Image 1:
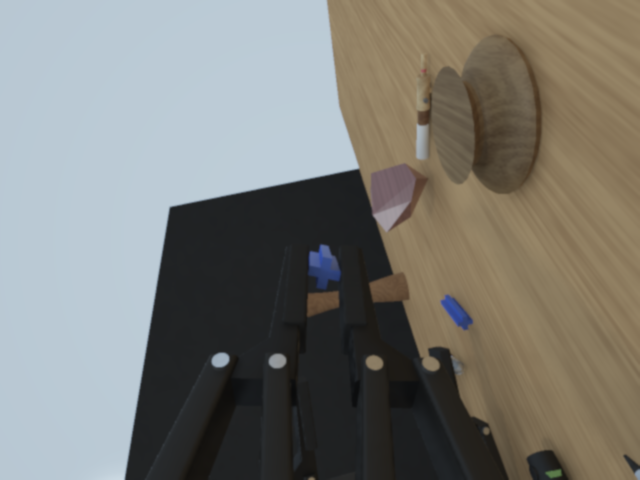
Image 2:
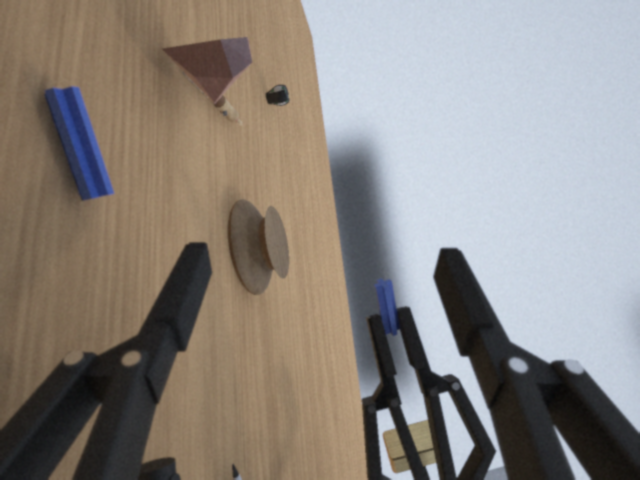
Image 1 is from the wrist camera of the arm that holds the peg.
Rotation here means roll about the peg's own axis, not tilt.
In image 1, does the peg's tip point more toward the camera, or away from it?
away
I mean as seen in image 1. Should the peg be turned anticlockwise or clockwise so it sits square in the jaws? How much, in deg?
anticlockwise, 10.1°
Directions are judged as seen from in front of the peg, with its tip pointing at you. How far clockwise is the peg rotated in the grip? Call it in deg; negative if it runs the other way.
-10.1
